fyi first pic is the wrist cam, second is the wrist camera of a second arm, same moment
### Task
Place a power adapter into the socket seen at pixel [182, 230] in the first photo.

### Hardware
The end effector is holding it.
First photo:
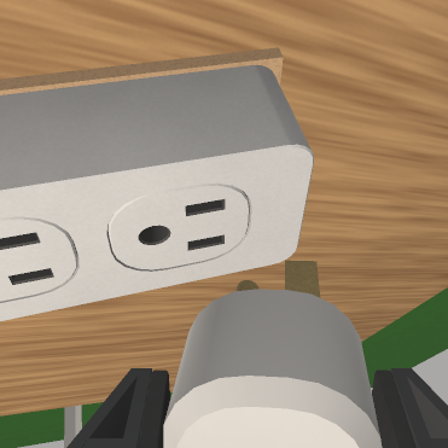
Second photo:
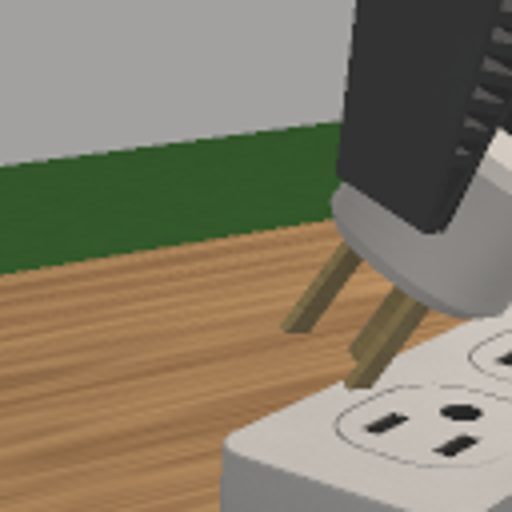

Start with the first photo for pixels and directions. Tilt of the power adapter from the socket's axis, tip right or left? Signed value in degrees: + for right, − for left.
15
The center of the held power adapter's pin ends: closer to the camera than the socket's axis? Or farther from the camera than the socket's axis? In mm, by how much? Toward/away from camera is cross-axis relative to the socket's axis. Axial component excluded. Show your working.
The first photo: tip at (276, 289), socket at (182, 230)
The second photo: tip at (341, 359), socket at (440, 424)
Let g be the gap along the axis, d the offset away from the first photo's camera, and s the offset to the right in the first photo
s ≈ 16.1 mm
In the first photo it looks 15.7 mm out along the axis: 0.82 g + 0.56 d - 0.05 s = 15.7
In the second photo it looks -14.7 mm across the axis (right is positive): -0.92 d - 0.4 s = -14.7
Solving: g = 14.0 mm, d = 9.0 mm
So: farther, 9.0 mm
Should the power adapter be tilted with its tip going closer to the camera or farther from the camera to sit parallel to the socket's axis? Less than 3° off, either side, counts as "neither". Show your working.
If it were straight, the power adapter would be seen about 64° from end-on
It's seen about 36° from end-on
Its back end leans 64 - 36 = 28° closer to the camera, so its tip points farther from the camera
So: closer
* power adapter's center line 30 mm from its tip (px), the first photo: (271, 419)
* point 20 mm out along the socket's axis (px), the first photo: (198, 322)
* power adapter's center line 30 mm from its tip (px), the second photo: (464, 194)
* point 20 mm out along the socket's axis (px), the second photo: (448, 299)
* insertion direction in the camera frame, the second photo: [-0.08, 0.96, 0.26]
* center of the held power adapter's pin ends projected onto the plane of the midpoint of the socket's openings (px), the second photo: (336, 448)
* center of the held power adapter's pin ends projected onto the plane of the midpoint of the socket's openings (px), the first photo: (258, 233)
